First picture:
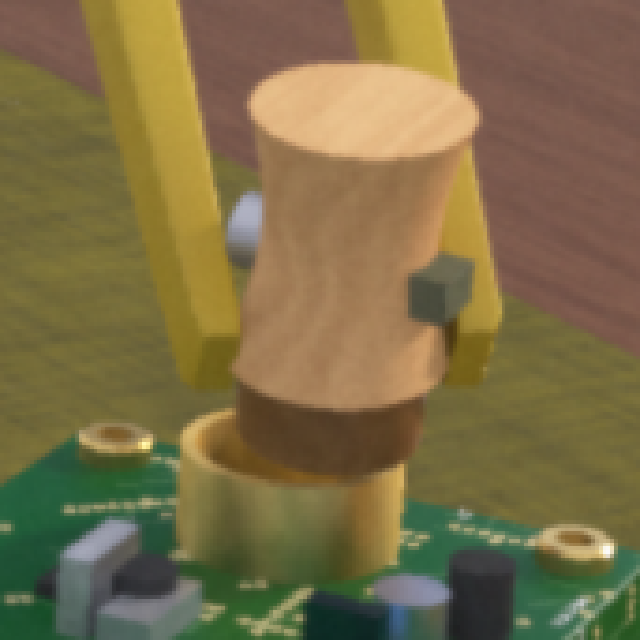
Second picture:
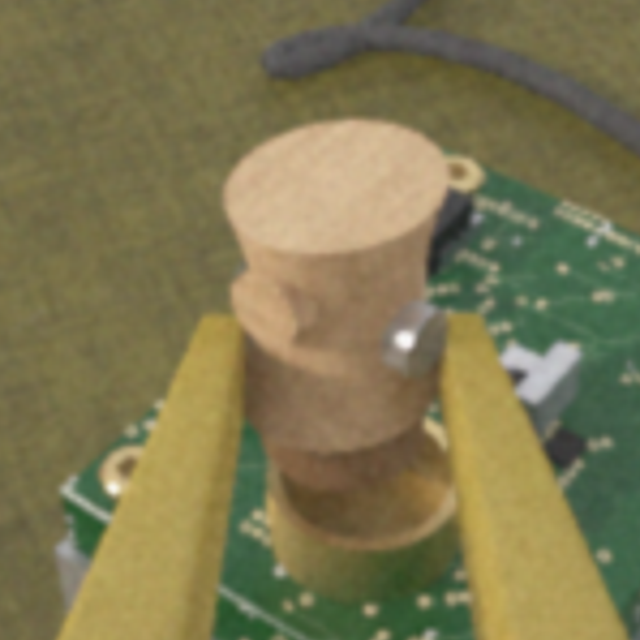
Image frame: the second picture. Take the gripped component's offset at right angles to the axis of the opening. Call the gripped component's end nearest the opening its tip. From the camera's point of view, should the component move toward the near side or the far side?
Toward the near side.
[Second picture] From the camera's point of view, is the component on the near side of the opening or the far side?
The far side.
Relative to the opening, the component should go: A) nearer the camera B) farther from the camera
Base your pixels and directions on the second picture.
A
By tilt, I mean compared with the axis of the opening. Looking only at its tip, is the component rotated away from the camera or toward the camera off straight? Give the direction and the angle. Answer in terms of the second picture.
Toward the camera, 5.5°
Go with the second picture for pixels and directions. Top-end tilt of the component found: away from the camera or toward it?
The top end is tilted 5.5° away from the camera.
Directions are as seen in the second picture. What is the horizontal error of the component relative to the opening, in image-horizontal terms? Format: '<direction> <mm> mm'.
left 2.2 mm
